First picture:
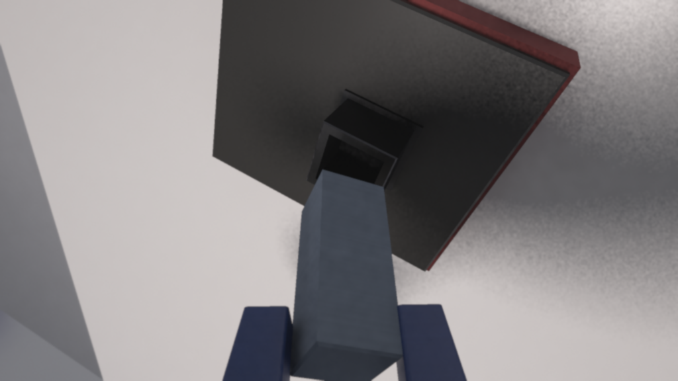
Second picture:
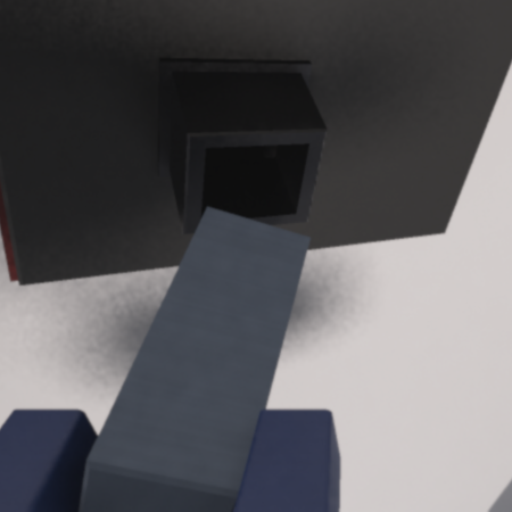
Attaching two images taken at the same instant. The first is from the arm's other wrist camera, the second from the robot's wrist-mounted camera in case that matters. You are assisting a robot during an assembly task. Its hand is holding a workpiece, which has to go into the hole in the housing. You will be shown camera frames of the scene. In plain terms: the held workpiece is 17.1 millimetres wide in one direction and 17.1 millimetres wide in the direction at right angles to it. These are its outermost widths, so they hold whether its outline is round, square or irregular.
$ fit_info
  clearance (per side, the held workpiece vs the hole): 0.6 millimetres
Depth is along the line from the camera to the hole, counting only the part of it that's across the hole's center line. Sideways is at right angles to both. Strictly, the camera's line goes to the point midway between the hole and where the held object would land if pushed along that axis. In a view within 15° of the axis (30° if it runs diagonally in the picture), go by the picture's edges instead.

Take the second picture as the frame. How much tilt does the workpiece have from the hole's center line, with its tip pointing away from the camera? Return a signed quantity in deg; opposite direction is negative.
10

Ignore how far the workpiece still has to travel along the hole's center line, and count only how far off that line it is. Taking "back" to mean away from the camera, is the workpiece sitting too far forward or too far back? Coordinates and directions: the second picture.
too far back

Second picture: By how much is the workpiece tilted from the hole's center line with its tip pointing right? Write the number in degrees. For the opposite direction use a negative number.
24

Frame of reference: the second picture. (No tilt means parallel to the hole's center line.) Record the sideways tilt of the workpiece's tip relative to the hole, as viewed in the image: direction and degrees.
Right, 24°

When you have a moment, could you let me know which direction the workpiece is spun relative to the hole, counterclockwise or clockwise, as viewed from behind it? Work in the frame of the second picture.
Clockwise

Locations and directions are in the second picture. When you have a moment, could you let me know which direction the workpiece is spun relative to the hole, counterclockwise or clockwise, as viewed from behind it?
Clockwise

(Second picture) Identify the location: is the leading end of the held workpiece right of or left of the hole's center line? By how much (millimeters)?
Left, 4.5 mm

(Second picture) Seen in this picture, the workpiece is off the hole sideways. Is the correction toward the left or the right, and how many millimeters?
Toward the right, 4.5 mm

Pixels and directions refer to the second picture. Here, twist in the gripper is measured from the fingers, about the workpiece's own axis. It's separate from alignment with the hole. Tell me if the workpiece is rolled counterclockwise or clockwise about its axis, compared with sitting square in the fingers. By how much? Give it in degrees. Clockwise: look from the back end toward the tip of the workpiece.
Clockwise, 23°
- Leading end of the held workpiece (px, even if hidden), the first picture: (341, 198)
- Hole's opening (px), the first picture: (347, 170)
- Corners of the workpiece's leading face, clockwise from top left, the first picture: (324, 170), (380, 186), (356, 222), (304, 209)
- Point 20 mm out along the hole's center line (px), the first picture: (319, 207)
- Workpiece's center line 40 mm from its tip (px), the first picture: (343, 343)
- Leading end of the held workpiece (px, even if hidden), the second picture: (249, 255)
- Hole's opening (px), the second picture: (254, 183)
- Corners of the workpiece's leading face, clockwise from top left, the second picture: (211, 208), (307, 236), (284, 297), (194, 273)
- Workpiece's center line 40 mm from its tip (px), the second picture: (169, 477)
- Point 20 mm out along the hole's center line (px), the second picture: (280, 263)
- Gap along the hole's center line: 15.2 mm
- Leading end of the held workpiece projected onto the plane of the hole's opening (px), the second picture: (232, 195)
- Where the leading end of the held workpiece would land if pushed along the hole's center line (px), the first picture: (361, 170)
